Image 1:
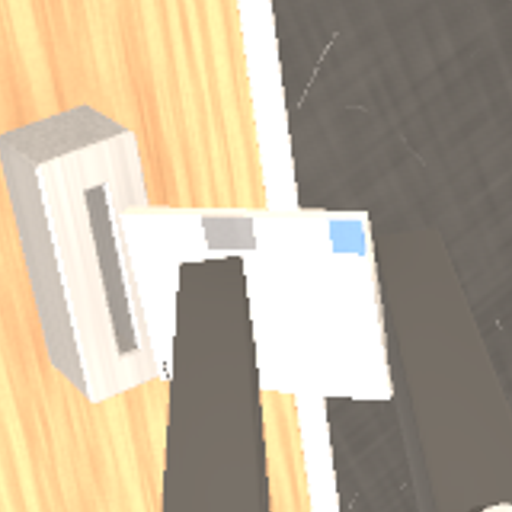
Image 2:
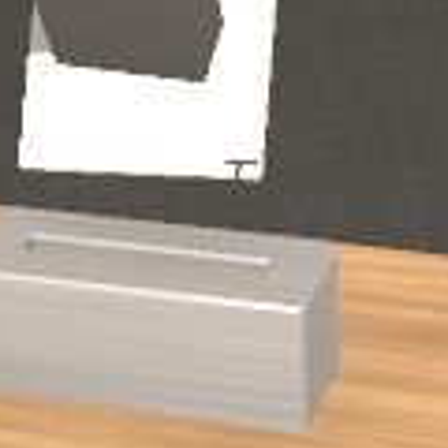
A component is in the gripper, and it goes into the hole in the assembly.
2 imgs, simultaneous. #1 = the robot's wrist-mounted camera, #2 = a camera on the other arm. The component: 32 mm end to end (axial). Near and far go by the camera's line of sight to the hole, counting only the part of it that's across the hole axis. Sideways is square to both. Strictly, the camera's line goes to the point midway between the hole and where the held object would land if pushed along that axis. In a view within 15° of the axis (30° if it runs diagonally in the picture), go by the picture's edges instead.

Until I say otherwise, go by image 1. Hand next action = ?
Tilt the component's rear end 29° down in the image and 19° towards the camera, pivoting on its leading end. Then push it straight in.
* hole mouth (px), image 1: (113, 273)
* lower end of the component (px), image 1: (143, 295)
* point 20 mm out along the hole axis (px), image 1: (185, 329)
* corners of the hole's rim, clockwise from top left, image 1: (86, 192), (105, 185), (138, 348), (121, 356)
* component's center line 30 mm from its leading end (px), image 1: (363, 308)
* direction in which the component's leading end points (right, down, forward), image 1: [-0.86, -0.08, 0.51]
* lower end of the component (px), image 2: (138, 174)
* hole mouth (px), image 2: (144, 253)
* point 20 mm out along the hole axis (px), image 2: (132, 66)
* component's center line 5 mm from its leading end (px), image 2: (143, 122)
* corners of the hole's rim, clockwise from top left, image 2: (32, 234), (268, 261), (261, 274), (22, 246)
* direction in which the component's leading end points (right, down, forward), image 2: [-0.08, 0.99, -0.10]
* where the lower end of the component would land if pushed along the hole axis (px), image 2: (143, 253)
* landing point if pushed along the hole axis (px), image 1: (113, 272)
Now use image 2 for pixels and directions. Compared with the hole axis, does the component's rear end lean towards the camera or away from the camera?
away
